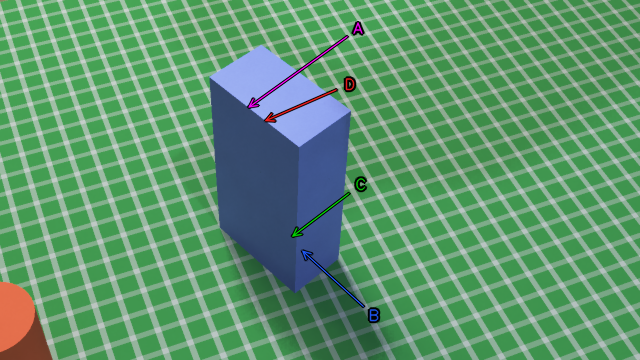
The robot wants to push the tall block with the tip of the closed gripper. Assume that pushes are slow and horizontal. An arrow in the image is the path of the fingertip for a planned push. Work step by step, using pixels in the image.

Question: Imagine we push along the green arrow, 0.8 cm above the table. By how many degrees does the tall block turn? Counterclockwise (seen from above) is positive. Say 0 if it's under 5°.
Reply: Center of mass: (278, 174)
Path: (349, 193) to (292, 235)
Looking along the push, its line passes 0.6 cm left of the center of mass.
Pushing on the left turns it clockwise.
Answer: -16
